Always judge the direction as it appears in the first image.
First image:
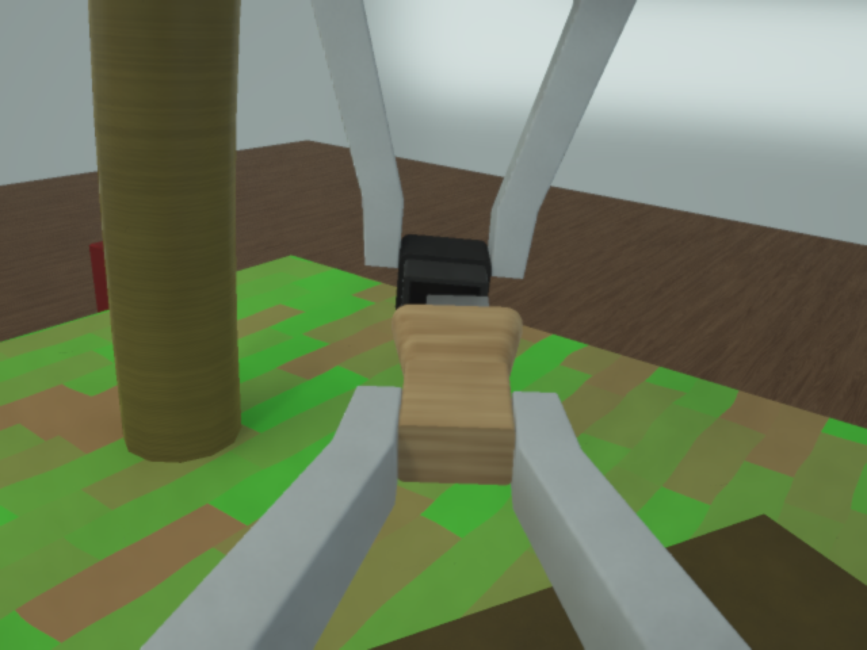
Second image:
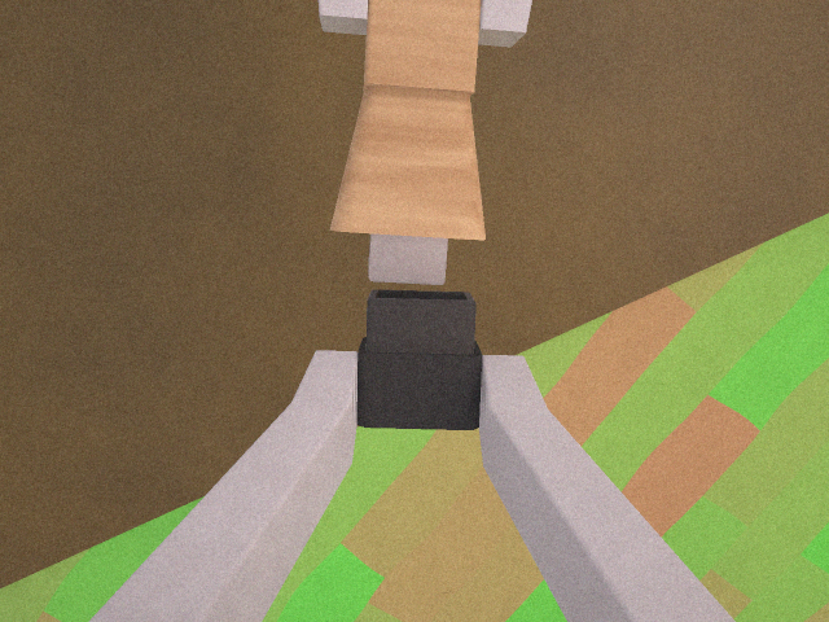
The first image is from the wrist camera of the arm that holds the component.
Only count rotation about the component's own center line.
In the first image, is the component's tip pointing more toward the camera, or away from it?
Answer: away
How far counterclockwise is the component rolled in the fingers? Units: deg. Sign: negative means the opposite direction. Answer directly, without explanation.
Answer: 0.4
